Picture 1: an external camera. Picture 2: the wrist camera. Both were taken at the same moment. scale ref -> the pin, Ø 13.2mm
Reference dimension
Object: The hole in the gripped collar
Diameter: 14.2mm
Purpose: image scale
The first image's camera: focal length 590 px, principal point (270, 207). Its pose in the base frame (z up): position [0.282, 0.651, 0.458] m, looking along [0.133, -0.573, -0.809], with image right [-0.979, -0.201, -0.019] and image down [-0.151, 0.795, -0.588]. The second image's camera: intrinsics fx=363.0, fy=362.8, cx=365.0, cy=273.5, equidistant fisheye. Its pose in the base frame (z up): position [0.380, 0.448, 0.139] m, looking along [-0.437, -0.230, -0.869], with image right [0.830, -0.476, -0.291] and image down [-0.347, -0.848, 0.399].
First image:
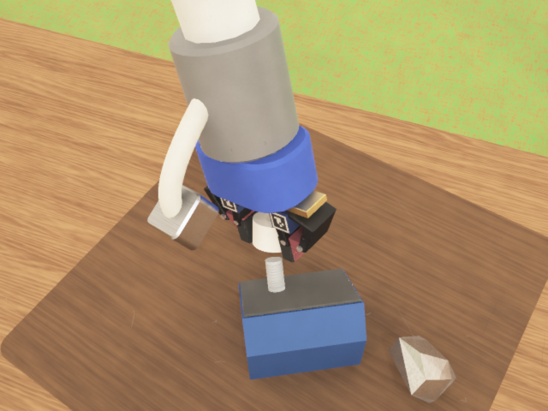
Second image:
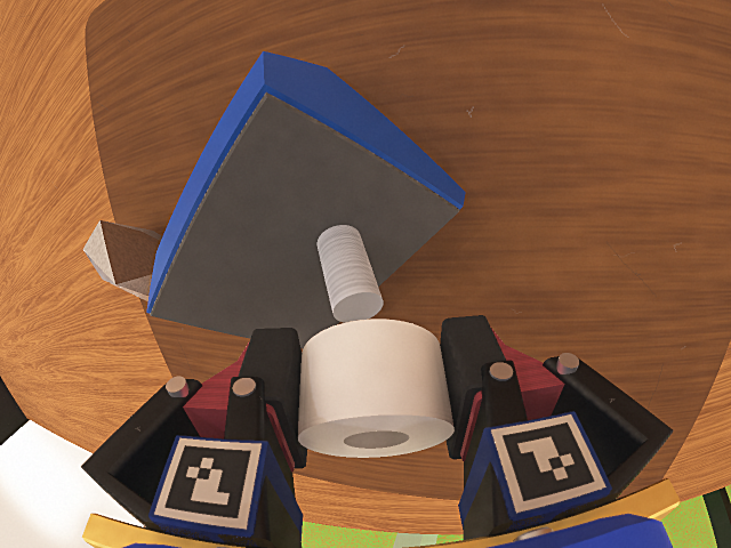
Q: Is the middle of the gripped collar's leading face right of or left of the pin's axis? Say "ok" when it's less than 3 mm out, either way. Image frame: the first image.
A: ok

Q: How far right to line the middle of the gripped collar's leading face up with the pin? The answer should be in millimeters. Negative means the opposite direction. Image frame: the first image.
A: -1.9

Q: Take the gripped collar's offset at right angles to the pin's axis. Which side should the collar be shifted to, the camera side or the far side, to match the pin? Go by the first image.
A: The camera side, 1.9 mm.

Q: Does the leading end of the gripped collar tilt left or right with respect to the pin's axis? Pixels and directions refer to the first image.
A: Left

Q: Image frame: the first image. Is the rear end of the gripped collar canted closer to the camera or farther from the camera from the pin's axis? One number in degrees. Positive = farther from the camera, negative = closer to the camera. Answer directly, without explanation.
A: -10

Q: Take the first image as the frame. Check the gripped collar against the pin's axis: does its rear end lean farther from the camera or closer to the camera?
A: Closer

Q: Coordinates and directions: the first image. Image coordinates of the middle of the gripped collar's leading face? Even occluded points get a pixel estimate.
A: (274, 242)

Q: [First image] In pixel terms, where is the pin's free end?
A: (273, 259)

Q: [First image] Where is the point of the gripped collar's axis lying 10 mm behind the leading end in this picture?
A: (274, 231)

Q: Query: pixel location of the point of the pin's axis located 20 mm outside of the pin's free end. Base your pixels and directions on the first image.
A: (270, 235)

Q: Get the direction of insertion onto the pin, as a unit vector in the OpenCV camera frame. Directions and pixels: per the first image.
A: [0.10, 0.97, 0.24]

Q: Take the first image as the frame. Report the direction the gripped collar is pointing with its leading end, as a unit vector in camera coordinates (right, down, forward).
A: [-0.02, 0.91, 0.40]

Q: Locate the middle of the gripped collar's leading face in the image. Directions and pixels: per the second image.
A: (371, 357)

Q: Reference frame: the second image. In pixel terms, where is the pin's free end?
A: (358, 308)

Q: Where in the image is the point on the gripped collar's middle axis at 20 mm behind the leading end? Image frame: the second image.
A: (376, 436)

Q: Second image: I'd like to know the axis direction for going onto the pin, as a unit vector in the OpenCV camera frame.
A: [-0.25, -0.75, 0.62]

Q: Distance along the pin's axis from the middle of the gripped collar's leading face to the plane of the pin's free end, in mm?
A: 13.0 mm

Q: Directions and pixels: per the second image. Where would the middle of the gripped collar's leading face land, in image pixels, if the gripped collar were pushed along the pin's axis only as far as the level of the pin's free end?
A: (358, 314)

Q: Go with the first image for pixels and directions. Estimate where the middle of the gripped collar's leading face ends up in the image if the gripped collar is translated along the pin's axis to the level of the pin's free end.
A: (275, 258)

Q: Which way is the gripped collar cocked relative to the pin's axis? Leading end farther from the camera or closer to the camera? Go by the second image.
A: Farther

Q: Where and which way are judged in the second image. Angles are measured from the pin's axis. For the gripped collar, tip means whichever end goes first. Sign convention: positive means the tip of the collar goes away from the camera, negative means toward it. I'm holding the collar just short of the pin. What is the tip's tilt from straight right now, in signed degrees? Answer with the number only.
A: 4
